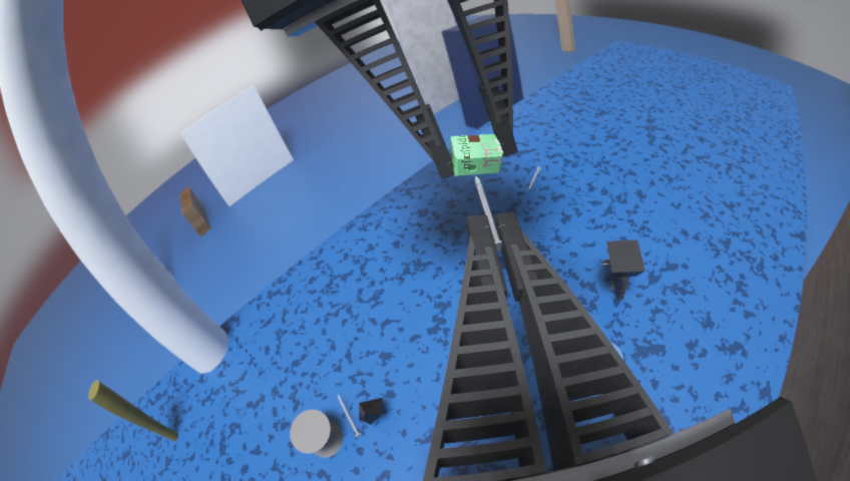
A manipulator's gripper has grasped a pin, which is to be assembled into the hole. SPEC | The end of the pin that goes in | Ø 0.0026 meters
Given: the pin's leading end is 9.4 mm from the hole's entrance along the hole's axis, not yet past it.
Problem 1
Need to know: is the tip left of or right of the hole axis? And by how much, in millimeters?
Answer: Right, 1 mm
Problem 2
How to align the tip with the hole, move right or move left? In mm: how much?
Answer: Left, 1 mm
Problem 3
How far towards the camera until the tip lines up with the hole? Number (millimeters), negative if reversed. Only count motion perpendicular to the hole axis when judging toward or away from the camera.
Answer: -3
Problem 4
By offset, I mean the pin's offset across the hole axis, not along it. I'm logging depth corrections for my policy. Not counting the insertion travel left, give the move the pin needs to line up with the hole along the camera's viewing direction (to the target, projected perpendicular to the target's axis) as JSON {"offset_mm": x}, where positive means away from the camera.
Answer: {"offset_mm": 3}
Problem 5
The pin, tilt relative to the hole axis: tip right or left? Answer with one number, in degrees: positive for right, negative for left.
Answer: -3
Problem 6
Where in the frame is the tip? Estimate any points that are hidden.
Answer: (475, 176)
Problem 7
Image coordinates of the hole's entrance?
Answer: (472, 168)
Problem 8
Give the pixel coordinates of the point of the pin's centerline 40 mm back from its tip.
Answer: (495, 237)
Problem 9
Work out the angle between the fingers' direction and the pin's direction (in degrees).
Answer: 7 degrees
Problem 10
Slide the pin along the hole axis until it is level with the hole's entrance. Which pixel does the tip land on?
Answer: (472, 164)
